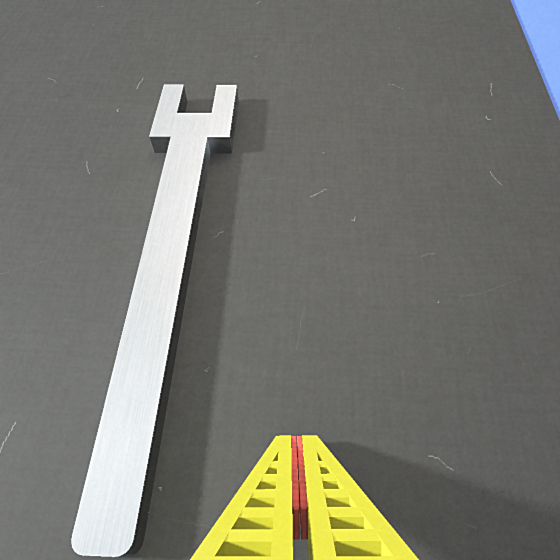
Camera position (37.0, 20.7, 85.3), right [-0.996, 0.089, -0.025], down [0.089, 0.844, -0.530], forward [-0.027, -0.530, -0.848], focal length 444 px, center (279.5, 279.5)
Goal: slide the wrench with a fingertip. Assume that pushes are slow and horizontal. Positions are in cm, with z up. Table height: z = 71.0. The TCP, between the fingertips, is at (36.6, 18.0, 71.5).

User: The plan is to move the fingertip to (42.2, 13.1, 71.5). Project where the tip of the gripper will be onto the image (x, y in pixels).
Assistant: (123, 319)

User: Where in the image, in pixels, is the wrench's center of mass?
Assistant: (172, 235)

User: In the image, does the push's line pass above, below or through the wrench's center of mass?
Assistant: Below it

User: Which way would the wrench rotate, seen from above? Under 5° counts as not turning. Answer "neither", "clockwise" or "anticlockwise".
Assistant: clockwise
